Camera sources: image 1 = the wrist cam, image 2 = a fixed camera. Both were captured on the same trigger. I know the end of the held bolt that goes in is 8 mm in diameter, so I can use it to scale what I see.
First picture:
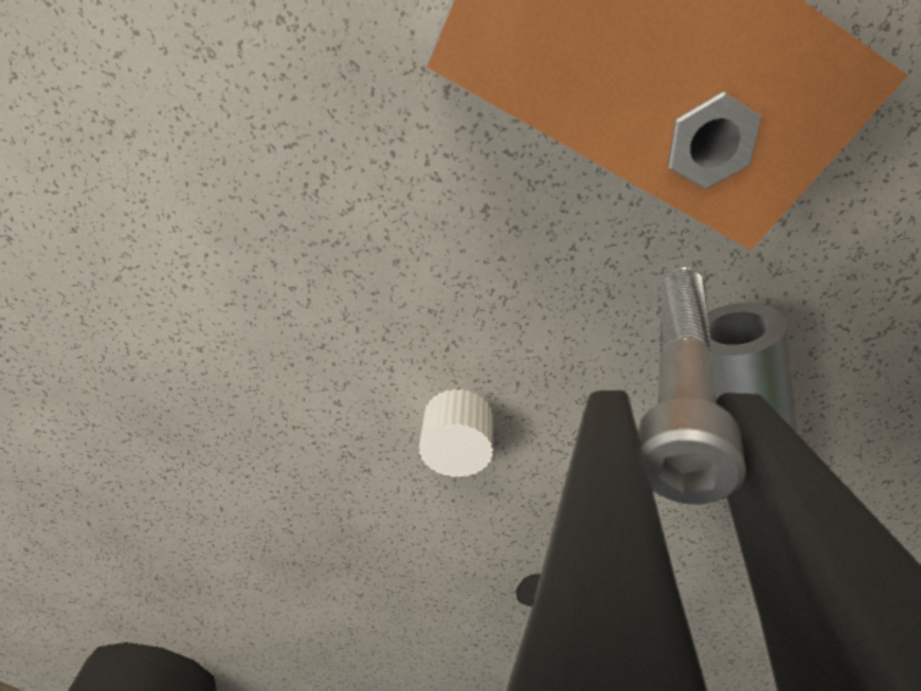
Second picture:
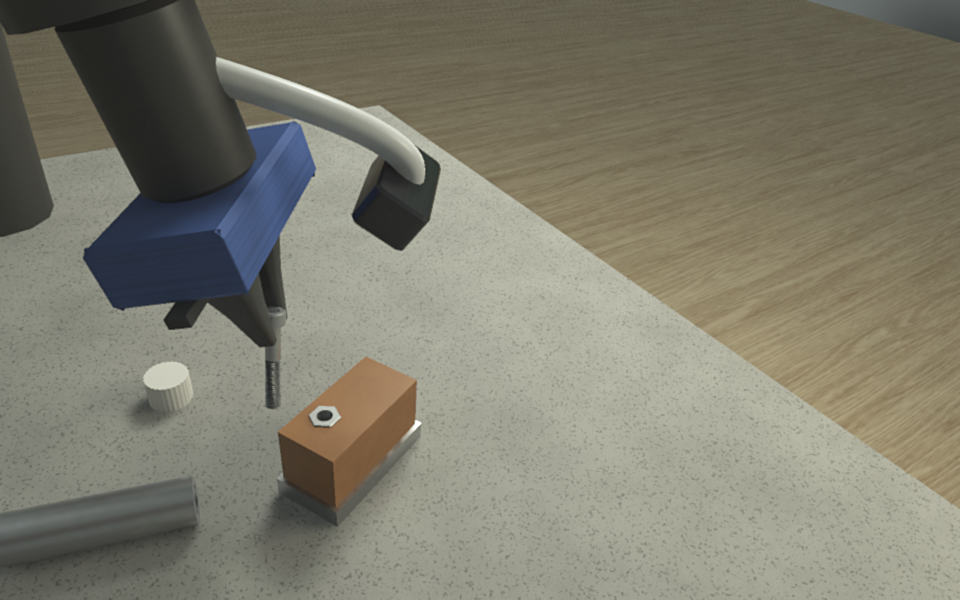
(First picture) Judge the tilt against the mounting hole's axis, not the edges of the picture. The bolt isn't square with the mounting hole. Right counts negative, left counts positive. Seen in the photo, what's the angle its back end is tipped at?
15.5°

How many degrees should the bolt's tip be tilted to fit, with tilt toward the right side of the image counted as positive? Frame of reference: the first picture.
-15.5°

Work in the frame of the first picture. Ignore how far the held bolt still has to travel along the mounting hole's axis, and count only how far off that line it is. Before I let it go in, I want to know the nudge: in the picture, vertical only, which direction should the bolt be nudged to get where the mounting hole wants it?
Up

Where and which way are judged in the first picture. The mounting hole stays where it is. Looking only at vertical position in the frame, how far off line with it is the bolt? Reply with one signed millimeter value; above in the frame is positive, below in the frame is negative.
-26.3 mm
